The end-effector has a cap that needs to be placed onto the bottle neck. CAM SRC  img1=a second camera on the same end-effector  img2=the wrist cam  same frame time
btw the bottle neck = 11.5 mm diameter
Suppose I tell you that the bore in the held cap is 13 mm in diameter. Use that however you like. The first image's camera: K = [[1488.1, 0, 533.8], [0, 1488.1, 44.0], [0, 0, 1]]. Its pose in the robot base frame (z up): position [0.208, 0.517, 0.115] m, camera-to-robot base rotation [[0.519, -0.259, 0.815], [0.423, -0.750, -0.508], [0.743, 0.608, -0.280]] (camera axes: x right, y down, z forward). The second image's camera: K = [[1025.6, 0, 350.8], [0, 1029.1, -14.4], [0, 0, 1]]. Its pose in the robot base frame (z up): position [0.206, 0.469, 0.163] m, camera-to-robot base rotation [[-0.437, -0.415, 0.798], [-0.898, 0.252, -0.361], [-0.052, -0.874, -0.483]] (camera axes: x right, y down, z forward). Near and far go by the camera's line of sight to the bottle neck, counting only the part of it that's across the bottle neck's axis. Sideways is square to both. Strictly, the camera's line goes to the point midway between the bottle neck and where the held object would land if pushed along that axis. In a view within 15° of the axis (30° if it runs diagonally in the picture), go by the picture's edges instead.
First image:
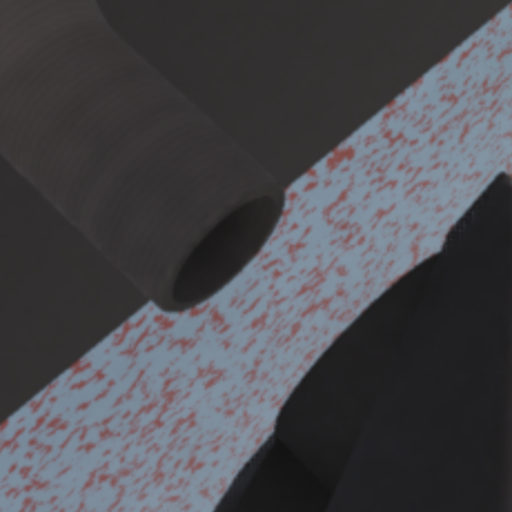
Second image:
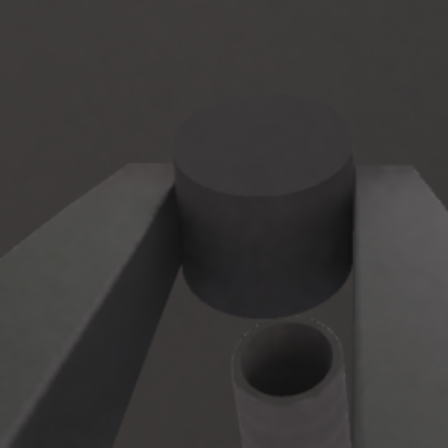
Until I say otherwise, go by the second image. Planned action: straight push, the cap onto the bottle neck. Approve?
No. Swing the cap's back end 4 deg left and 3 deg toward the camera, pivoting on its leading end. Move the cap 1 mm right and 3 mm toward the camera. Then push it straight on.
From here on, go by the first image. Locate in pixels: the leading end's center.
(364, 339)
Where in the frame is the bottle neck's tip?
(225, 250)
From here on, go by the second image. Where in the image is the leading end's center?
(268, 259)
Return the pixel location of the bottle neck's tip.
(286, 358)
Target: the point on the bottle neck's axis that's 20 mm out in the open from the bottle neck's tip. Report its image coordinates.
(269, 205)
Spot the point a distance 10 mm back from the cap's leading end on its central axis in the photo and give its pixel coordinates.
(265, 176)
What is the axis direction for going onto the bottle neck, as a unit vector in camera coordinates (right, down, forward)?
[0.05, 0.87, 0.48]
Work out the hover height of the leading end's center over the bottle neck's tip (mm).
11
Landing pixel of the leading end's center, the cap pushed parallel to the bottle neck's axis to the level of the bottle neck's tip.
(277, 337)
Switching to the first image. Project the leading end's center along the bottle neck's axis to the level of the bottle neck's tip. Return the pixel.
(254, 236)
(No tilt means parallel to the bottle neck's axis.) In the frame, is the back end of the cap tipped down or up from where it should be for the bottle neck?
down
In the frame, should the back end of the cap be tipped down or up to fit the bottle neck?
up
